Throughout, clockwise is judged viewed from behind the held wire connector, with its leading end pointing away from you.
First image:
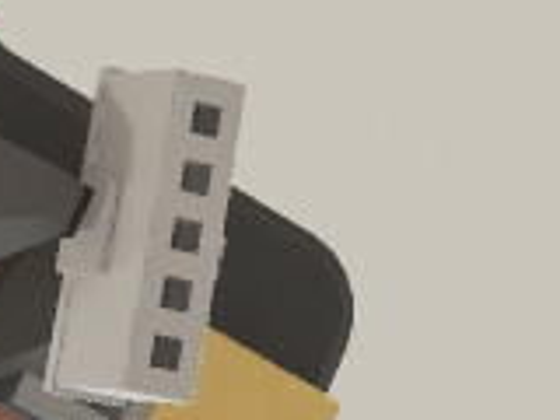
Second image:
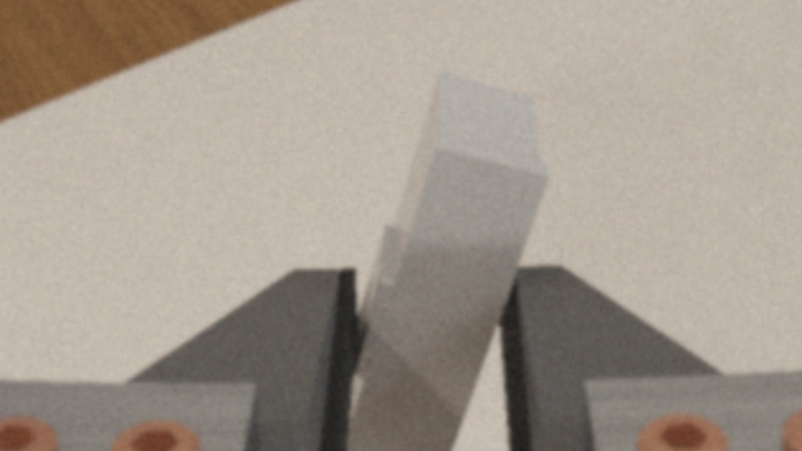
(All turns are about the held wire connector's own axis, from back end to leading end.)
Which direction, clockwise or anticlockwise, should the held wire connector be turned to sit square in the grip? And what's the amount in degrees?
17° anticlockwise
